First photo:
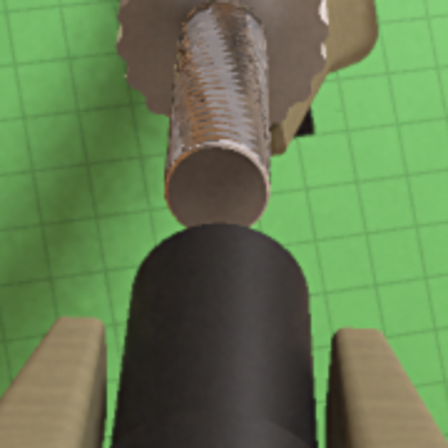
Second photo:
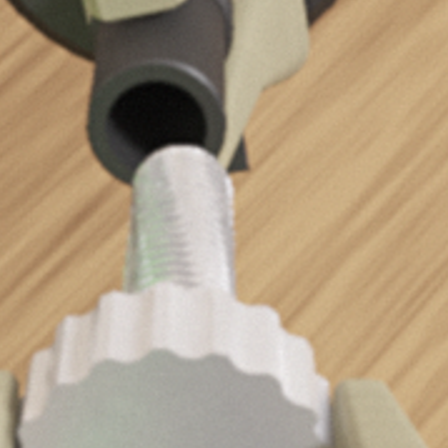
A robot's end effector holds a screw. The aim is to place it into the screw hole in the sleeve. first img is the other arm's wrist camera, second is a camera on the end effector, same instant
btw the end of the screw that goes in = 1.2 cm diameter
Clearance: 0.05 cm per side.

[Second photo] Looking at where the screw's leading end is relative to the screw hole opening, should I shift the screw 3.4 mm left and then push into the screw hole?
Yes. It's already straight, so go ahead.

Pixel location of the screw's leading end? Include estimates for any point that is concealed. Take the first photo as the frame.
(217,192)

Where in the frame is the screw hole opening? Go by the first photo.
(220,300)

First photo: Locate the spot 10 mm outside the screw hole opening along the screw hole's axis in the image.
(222,251)

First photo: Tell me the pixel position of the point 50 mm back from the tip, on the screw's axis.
(222,26)

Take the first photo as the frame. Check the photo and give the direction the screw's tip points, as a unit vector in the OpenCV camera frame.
[-0.01, 0.57, -0.82]

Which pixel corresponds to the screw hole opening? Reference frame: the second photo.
(156,129)

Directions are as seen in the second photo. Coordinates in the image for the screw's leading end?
(181,191)

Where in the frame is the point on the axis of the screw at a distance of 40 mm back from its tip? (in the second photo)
(176,385)

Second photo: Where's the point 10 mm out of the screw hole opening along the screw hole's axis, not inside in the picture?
(154,164)

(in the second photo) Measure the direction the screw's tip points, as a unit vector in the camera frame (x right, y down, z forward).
[0.02, -0.62, 0.78]

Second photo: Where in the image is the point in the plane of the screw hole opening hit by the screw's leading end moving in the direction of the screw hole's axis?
(183,129)

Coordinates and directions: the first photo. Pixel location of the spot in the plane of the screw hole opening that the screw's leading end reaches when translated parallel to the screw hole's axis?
(213,271)

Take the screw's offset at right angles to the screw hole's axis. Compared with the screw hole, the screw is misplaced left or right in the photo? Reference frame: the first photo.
Left

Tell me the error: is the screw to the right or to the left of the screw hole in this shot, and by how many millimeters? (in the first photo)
To the left, 0.8 millimeters

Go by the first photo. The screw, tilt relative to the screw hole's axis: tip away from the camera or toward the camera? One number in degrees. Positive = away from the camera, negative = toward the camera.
-0.2
